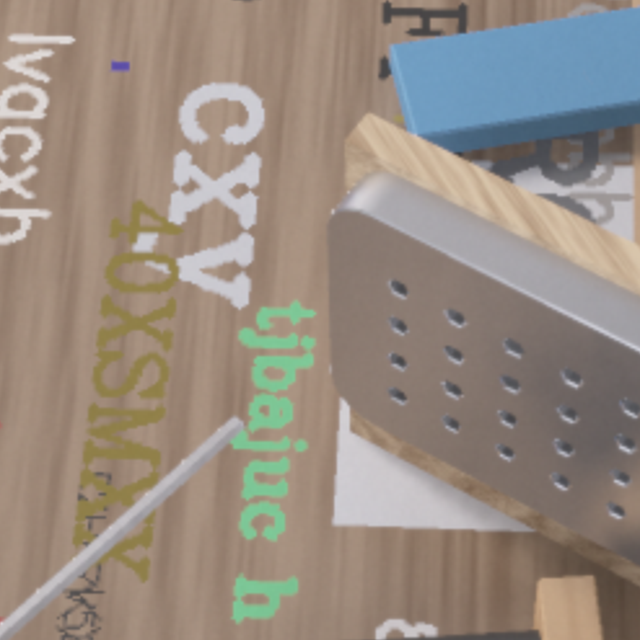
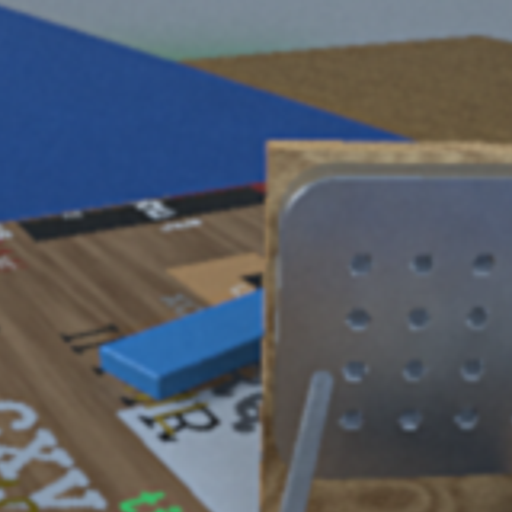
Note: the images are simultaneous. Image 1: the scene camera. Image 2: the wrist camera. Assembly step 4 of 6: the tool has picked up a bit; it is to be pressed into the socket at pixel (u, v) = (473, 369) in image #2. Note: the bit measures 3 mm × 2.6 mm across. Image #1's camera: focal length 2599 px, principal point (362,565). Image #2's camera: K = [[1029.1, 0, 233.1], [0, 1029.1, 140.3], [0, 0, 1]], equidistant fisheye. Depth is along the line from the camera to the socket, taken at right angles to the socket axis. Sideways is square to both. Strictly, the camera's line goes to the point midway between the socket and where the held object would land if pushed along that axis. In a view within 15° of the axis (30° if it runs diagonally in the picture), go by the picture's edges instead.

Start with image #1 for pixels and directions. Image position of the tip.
(239,422)
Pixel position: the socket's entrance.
(507,418)
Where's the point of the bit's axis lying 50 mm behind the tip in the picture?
(14,622)
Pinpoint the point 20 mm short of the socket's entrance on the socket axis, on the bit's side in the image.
(445,502)
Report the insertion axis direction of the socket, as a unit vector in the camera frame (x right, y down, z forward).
[0.54, -0.73, 0.42]
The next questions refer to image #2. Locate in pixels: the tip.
(323,378)
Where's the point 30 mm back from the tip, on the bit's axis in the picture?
(295,498)
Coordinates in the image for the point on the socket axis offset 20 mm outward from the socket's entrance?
(497,422)
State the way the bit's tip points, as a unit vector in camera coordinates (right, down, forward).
[0.19, -0.29, 0.94]
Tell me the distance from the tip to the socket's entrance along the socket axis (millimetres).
33.6 mm
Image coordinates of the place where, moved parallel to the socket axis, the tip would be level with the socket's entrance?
(307,290)
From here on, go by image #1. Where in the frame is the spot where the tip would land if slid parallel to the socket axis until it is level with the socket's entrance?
(351,282)
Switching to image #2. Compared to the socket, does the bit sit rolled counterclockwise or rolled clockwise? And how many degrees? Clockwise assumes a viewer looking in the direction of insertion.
Can't tell exactly from this view: somewhere between 27° clockwise and 21° counterclockwise. I'd look again from closer, or from another side.
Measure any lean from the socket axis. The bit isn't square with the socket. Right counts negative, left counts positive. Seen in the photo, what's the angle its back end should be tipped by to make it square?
-11°
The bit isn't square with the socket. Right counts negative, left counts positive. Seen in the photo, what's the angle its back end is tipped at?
11°
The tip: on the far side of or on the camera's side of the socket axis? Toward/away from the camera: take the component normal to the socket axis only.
Camera's side
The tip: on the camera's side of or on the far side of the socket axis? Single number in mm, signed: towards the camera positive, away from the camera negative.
26.2
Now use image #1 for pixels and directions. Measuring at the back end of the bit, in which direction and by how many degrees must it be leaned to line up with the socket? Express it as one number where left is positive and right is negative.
-9°
